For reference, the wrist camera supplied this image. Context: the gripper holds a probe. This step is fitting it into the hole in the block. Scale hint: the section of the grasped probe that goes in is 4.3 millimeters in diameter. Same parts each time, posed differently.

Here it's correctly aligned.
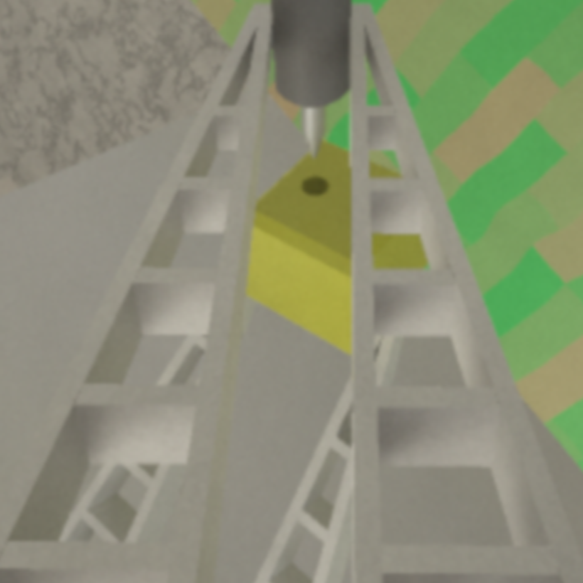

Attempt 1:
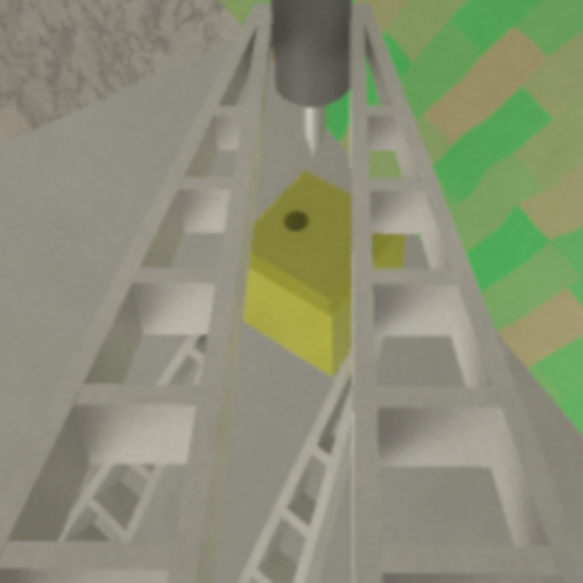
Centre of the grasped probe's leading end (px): (314, 156)
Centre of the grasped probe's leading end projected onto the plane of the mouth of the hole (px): (316, 234)

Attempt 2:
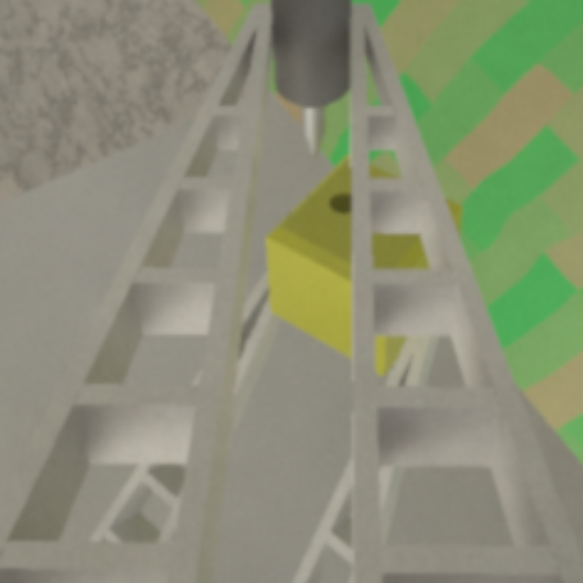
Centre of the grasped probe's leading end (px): (314, 156)
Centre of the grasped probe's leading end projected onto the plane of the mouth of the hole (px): (315, 189)
